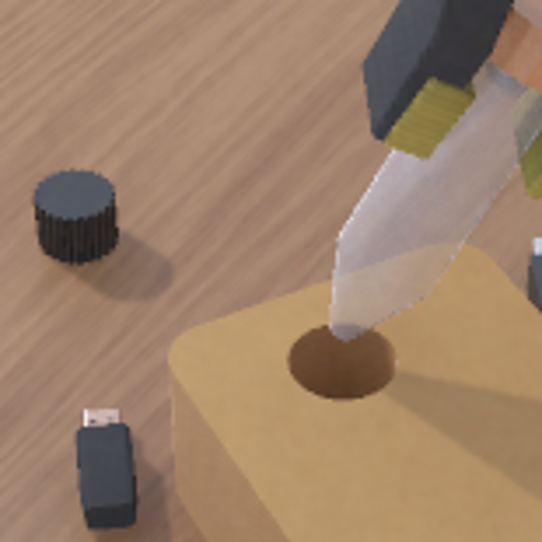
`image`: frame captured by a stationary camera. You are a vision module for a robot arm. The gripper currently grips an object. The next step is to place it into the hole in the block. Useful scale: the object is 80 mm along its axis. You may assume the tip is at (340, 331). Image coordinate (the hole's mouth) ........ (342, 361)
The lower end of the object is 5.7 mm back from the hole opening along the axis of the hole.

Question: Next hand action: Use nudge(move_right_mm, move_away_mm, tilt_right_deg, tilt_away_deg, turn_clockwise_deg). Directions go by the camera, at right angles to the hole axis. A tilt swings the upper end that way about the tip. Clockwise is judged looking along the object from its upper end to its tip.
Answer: nudge(0.5, -2.4, -26, -7, 0)
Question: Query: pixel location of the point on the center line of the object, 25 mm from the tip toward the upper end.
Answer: (402, 237)
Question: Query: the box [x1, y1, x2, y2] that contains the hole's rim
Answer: [287, 323, 397, 400]
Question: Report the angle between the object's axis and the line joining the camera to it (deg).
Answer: 57.4
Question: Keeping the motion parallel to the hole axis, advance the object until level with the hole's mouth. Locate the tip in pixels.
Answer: (340, 352)
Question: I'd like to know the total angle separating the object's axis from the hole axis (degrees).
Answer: 27.1
